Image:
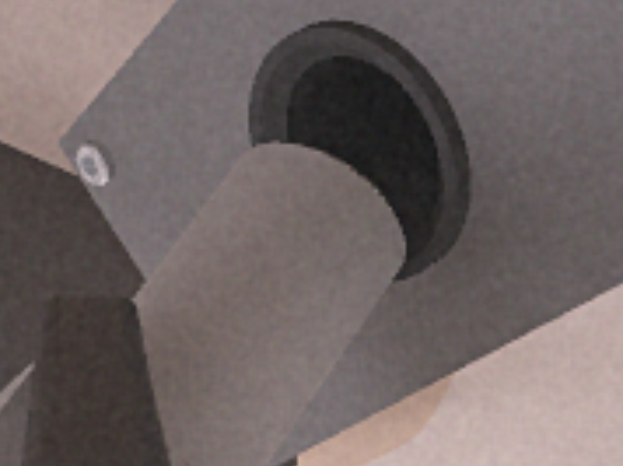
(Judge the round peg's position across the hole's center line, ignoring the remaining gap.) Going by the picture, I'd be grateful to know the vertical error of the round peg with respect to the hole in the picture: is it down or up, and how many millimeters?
Down, 3.0 mm
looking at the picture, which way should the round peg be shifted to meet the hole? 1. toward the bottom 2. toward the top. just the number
2
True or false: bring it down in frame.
False
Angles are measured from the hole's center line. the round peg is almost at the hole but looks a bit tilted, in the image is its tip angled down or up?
its tip is angled up.
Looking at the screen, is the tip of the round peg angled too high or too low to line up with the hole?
Too high
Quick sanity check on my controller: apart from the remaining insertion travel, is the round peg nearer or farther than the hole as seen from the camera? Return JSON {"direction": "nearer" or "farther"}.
{"direction": "farther"}
